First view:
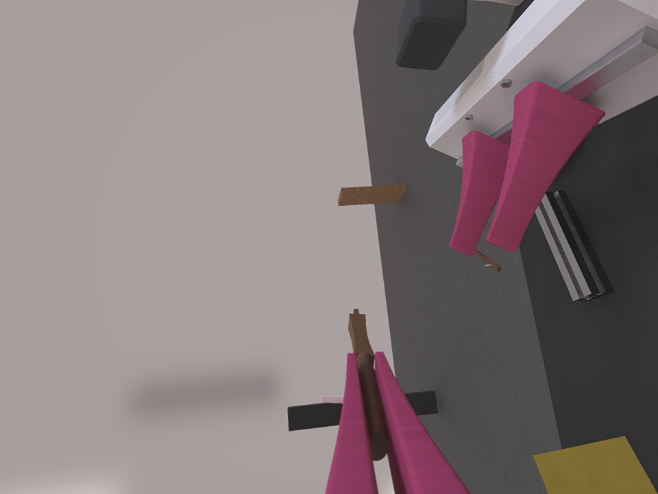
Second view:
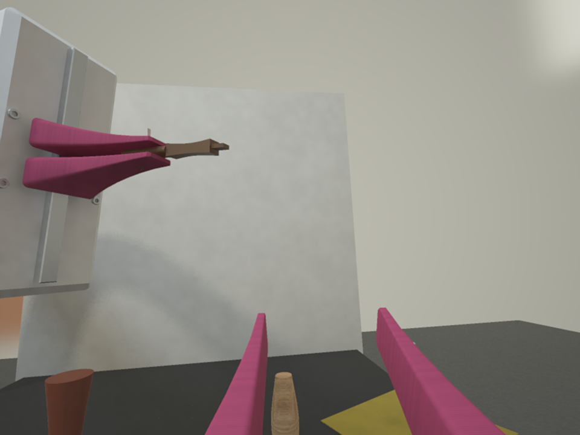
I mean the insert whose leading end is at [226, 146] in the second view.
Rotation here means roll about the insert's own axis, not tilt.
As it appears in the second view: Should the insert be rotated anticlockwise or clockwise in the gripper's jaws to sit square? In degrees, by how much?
5.4° clockwise

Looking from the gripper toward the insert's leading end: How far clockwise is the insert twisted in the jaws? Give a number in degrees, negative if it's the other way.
5.4
